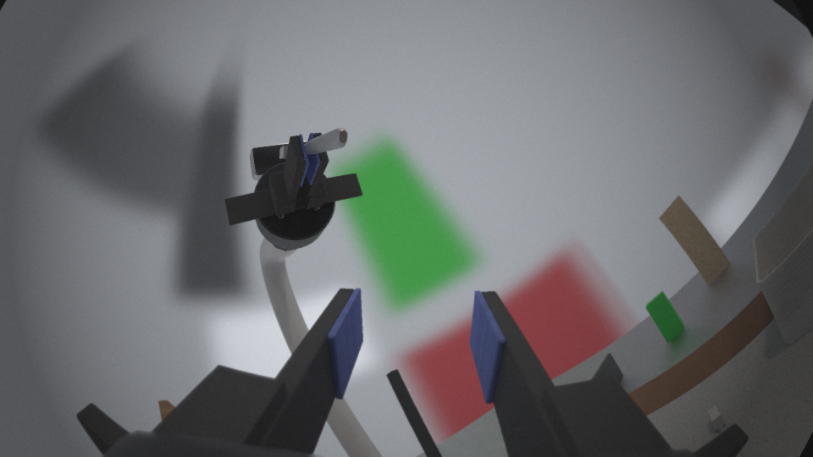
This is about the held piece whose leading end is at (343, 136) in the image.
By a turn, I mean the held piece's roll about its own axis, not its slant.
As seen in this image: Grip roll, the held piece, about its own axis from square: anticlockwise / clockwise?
Clockwise

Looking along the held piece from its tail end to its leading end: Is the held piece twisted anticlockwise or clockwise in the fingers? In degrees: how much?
Anticlockwise, 12°

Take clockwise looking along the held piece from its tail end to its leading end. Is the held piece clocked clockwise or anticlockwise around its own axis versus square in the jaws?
Anticlockwise

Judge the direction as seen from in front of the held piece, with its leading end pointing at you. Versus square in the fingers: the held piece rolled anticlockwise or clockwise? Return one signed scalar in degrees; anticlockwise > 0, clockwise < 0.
-12
